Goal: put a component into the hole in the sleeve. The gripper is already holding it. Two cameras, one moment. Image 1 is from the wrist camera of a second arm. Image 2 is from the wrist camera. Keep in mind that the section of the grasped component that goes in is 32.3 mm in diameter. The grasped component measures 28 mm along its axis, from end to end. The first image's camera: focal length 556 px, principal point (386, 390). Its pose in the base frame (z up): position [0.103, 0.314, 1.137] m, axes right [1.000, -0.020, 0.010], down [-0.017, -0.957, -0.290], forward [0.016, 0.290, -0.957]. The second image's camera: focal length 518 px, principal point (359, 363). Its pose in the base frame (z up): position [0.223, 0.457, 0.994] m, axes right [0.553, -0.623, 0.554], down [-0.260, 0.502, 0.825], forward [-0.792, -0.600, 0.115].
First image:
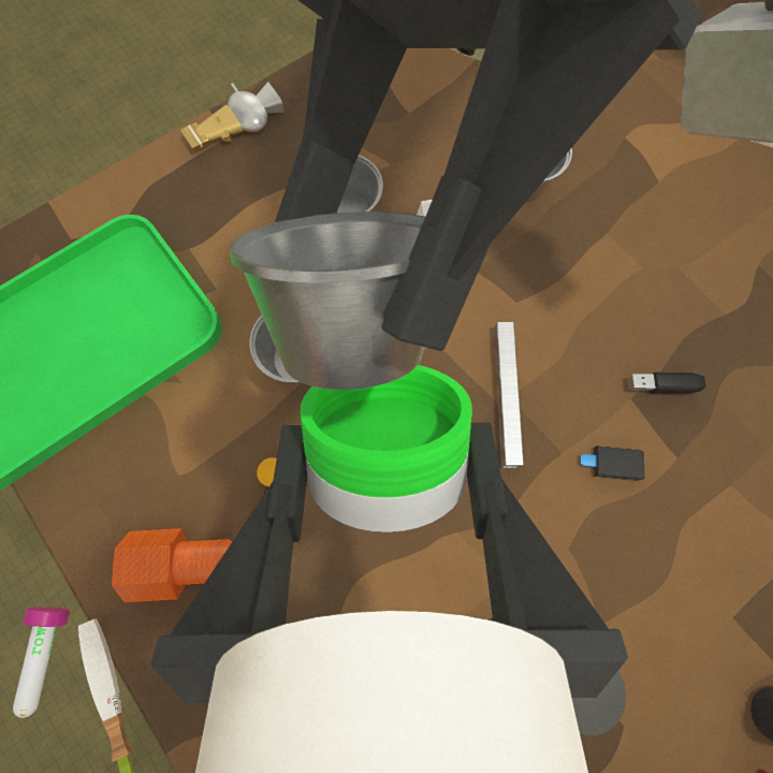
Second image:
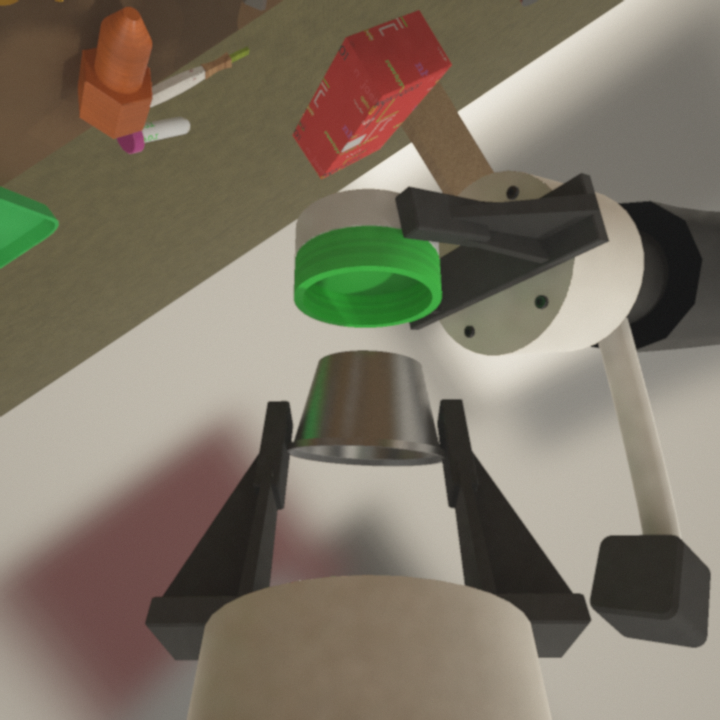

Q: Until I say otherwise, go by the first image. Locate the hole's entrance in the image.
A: (386, 403)
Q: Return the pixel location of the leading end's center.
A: (352, 355)
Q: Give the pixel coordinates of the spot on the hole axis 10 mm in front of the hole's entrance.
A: (385, 370)
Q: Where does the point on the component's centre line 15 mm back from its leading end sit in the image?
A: (347, 294)
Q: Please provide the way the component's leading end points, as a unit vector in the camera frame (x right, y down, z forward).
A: [0.05, 0.87, 0.50]
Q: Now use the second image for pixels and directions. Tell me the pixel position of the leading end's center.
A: (369, 367)
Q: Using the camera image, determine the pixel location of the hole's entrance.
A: (367, 301)
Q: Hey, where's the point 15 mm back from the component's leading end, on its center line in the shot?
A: (367, 414)
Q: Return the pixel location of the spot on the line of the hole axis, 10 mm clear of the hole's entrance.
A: (367, 332)
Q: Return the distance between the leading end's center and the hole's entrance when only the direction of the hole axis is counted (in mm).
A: 17.8 mm
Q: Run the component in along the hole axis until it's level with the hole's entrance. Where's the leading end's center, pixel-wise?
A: (369, 313)
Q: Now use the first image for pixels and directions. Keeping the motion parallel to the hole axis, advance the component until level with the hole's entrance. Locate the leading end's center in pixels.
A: (356, 417)
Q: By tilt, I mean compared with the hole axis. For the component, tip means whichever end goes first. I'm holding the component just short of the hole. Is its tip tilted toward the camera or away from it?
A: Toward the camera.
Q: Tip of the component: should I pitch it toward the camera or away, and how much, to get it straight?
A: Away, 3°
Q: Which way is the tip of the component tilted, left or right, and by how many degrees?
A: Right, 2 degrees
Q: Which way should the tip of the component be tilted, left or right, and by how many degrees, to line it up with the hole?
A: Left, 2 degrees
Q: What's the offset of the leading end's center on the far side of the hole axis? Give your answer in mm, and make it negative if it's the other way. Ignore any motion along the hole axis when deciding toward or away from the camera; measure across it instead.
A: -5.8
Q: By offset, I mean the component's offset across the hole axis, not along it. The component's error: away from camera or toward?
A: Toward the camera.
